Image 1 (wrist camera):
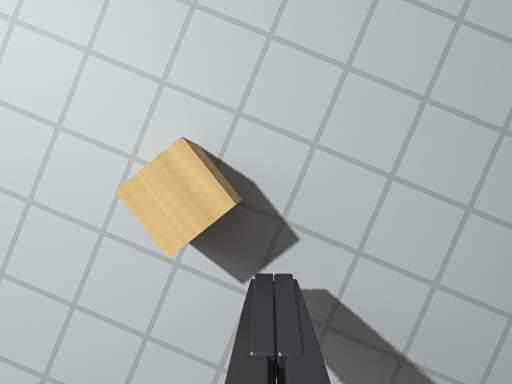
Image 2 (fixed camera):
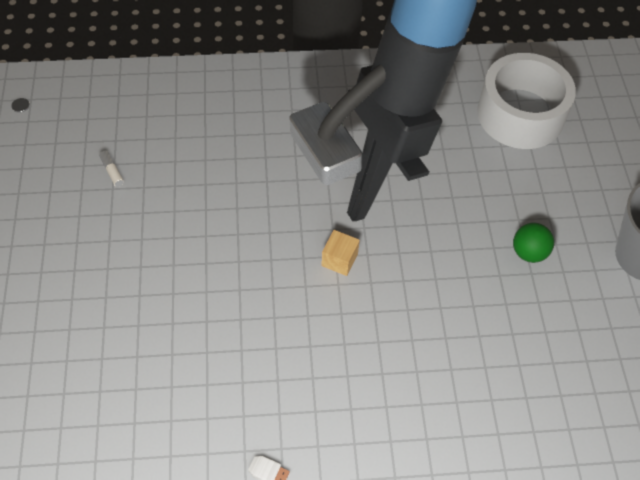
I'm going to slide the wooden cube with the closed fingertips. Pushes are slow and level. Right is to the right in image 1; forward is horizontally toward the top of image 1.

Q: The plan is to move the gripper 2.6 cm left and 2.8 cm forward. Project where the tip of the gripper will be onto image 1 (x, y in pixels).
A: (198, 211)

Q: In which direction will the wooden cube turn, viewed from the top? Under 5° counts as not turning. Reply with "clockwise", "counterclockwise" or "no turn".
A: no turn
